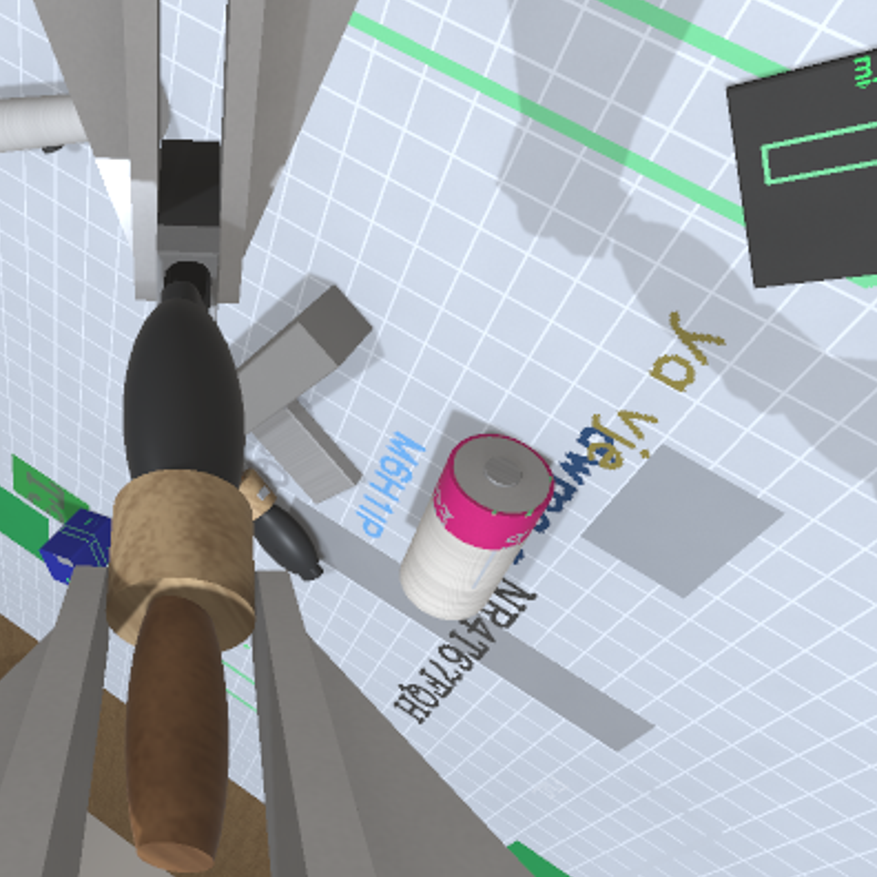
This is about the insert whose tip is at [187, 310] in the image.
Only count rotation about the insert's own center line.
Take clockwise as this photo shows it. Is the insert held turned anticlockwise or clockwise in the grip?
anticlockwise

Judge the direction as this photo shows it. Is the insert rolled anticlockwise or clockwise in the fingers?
anticlockwise

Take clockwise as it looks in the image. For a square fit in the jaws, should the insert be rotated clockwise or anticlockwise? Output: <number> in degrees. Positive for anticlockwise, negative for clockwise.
-21.5

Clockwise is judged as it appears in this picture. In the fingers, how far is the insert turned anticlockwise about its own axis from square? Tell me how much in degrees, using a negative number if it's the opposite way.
21.5
